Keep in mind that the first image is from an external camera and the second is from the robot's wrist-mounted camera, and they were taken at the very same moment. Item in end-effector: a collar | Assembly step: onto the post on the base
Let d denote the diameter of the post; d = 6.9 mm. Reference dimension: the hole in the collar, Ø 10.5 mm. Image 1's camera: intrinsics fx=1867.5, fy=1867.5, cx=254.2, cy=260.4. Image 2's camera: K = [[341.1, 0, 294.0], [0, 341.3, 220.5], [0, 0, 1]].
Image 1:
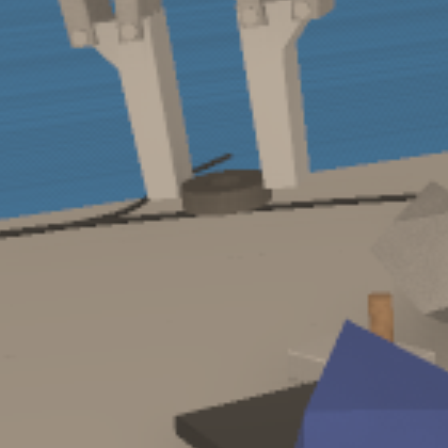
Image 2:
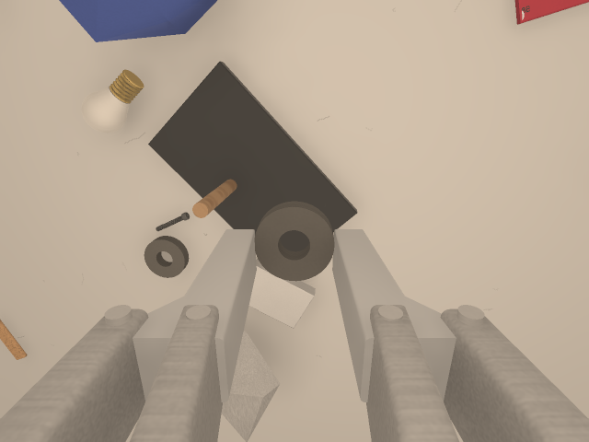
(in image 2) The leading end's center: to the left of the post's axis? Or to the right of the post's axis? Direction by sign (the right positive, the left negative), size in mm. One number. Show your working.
Leading end at [295, 237], post at [200, 210]
Gap along the axis ≈ 26.8 mm
Pushed straight on, it lands at [301, 213]
Its miss has a component of 101.7 px to the right
Scale that way ≈ 2.32 px/mm
Offset = 101.7 / 2.32 = 43.8 mm
Answer: 43.8
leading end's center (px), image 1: [227, 203]
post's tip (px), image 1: [380, 295]
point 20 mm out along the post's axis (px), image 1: [377, 229]
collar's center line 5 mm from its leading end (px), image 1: [225, 186]
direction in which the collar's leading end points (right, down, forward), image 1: [0.12, 0.95, 0.28]
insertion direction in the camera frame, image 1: [0.06, 0.95, 0.30]
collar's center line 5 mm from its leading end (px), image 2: [294, 243]
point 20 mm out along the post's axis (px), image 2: [180, 226]
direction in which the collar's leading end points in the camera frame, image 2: [0.05, -0.33, 0.94]
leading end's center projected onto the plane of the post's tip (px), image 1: [233, 291]
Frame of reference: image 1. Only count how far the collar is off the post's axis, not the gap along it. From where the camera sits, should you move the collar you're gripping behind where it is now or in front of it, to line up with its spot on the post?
In front
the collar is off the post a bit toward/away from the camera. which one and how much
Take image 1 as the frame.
away, 11.5 mm
